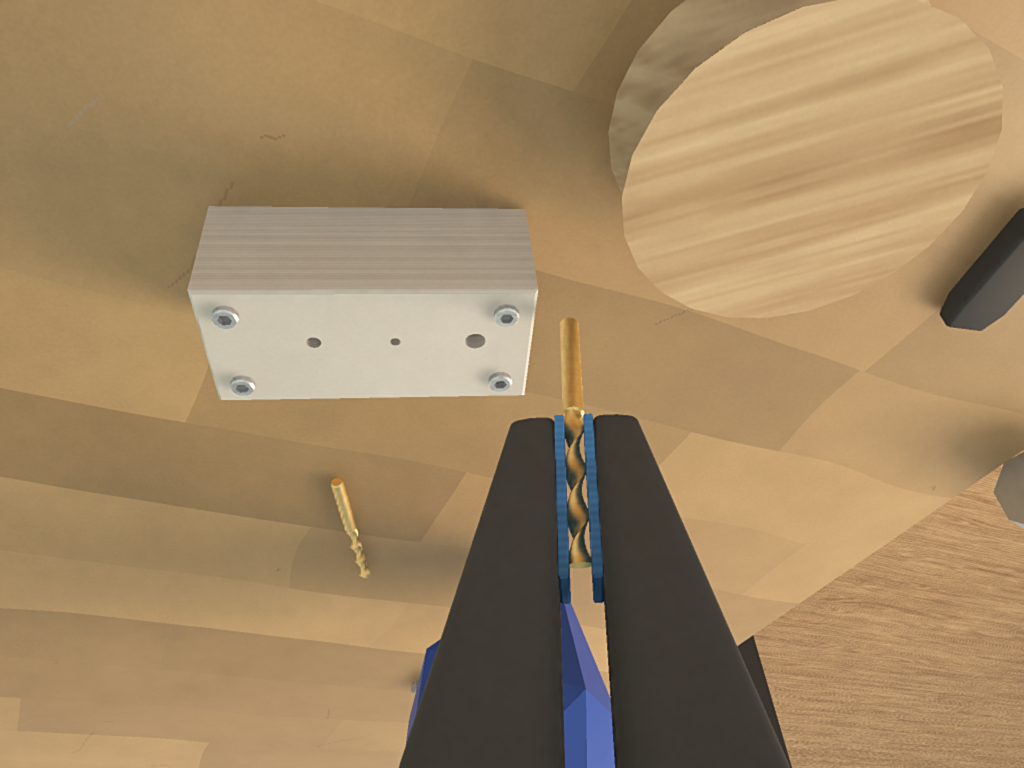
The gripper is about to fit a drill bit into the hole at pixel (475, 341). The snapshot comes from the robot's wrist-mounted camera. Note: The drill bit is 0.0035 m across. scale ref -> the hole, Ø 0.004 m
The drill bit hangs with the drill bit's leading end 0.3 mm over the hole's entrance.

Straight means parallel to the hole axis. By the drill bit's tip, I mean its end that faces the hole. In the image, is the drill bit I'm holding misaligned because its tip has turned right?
Yes
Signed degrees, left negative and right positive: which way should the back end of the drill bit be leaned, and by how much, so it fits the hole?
+6°
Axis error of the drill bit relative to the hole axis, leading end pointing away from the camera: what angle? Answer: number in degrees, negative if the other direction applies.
6
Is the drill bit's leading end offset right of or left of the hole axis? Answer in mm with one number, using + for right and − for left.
18.1
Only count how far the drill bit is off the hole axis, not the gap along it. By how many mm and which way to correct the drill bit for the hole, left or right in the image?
18.1 mm left
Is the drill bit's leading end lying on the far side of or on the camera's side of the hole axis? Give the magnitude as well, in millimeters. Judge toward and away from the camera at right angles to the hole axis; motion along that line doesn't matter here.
Camera's side, 1.7 mm
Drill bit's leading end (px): (569, 323)
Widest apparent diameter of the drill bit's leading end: 19 px
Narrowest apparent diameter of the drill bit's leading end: 14 px
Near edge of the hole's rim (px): (473, 333)
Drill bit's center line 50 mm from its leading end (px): (579, 543)
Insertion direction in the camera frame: [-0.09, -0.75, 0.65]
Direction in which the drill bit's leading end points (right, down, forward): [0.02, -0.69, 0.72]
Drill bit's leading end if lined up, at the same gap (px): (475, 342)
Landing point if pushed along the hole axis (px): (568, 322)
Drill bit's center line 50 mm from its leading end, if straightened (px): (613, 559)
